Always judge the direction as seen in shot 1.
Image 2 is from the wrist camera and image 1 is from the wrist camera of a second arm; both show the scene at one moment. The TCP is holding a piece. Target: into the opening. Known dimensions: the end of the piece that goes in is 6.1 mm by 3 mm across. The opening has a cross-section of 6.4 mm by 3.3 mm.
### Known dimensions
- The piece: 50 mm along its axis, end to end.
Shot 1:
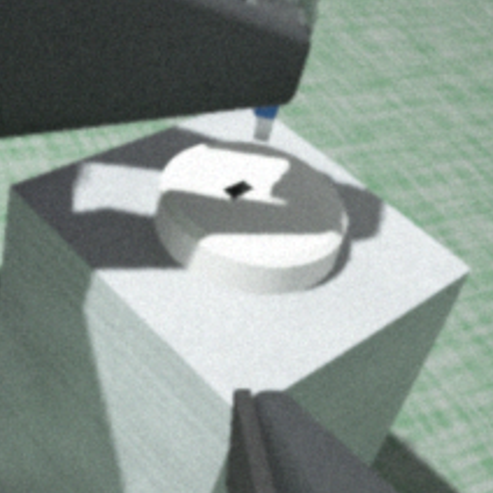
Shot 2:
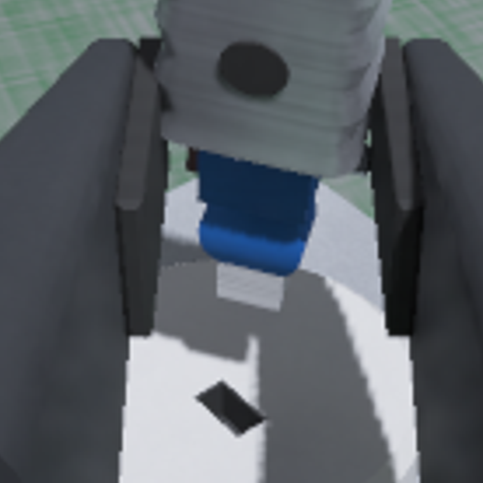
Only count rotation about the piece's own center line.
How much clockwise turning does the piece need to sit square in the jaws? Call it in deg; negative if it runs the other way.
-15
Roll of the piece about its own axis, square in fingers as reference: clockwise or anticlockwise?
Clockwise
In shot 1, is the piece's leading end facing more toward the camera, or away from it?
Away
